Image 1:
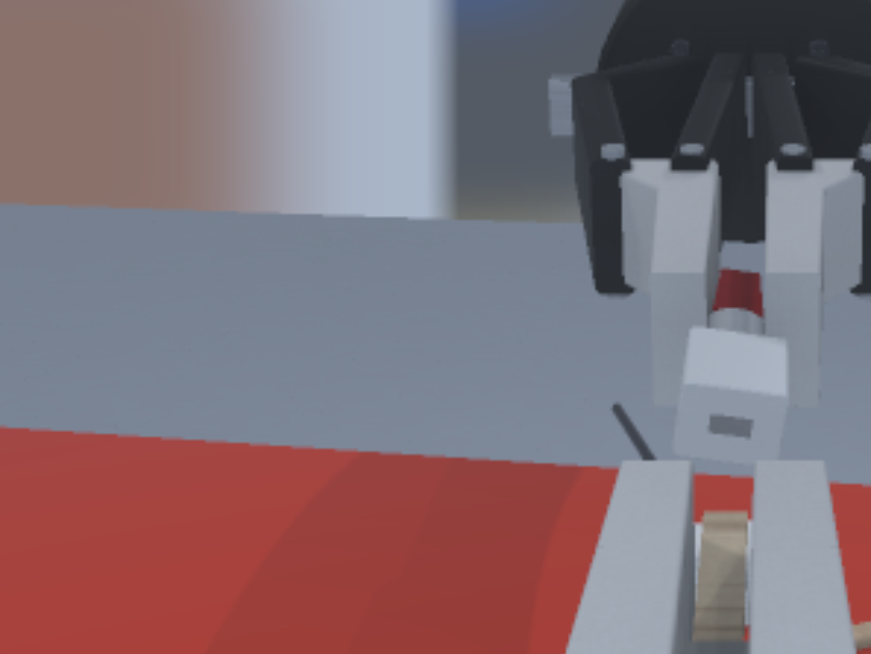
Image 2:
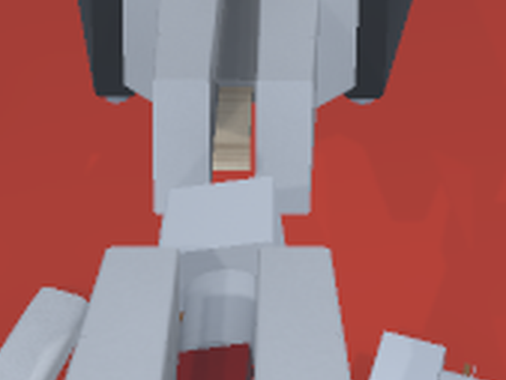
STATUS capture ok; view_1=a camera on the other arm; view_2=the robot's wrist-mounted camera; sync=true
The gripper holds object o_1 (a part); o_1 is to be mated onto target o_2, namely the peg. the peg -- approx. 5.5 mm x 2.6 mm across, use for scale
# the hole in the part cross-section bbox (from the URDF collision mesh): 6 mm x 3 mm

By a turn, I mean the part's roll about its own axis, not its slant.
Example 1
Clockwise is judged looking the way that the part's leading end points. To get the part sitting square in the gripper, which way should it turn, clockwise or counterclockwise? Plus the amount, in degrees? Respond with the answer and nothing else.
clockwise, 8.9 deg

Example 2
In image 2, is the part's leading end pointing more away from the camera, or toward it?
away

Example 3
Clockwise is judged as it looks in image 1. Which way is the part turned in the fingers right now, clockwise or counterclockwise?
clockwise

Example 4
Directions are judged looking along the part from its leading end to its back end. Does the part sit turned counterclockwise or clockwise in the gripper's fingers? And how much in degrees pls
clockwise, 8.9 deg

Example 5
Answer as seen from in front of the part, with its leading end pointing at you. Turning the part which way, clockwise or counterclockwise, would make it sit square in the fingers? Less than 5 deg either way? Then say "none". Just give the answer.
counterclockwise
